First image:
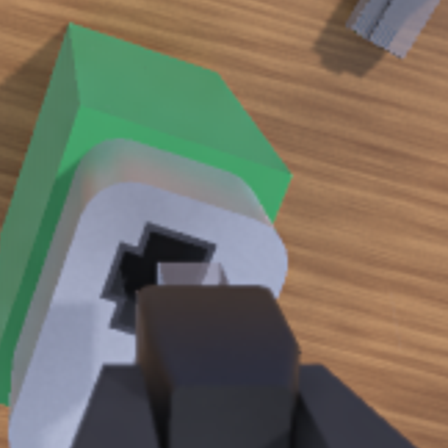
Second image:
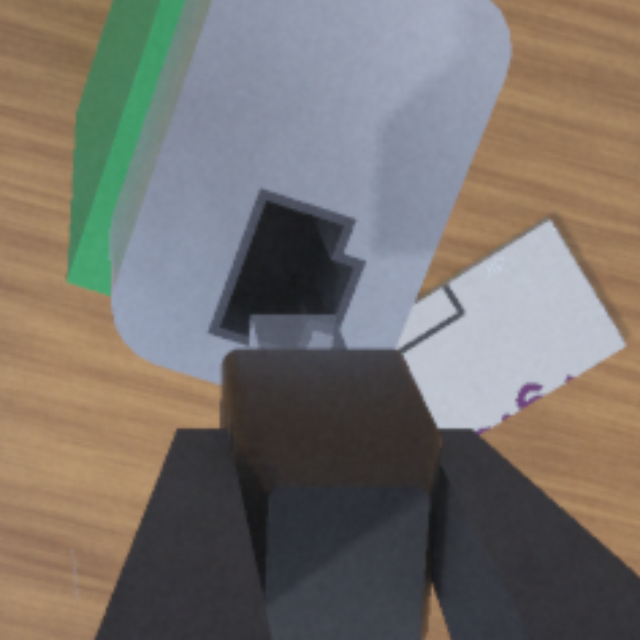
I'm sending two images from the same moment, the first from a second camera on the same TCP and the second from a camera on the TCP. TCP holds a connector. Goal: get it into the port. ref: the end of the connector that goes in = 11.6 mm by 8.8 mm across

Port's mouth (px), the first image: (162, 286)
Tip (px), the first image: (186, 313)
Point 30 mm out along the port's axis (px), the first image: (185, 375)
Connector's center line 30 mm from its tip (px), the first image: (219, 423)
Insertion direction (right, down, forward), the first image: [0.00, -0.37, 0.93]
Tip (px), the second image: (289, 382)
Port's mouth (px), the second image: (281, 276)
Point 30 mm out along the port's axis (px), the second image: (317, 389)
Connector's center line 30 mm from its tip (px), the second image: (333, 534)
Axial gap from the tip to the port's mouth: 19.6 mm
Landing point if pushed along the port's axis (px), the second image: (268, 310)
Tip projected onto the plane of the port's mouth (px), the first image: (171, 261)

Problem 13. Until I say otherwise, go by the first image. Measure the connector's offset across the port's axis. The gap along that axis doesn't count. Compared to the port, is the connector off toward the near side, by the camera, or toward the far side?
Toward the near side, 2.7 mm.

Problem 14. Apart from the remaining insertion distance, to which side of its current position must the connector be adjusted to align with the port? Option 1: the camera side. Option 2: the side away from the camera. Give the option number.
2

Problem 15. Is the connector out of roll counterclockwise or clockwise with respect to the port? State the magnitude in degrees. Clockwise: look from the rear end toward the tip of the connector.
Counterclockwise, 18.1 degrees

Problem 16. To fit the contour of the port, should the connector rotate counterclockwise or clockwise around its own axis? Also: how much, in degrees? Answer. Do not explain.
Clockwise, 18.1 degrees

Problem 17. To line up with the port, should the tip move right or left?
Left

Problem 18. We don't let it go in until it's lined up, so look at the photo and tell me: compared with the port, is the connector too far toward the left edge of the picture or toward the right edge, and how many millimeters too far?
Toward the right edge, 1.9 mm

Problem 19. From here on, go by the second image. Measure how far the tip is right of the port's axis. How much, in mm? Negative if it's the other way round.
-2.0

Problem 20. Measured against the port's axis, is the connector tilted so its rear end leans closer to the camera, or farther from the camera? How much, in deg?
0.0 degrees
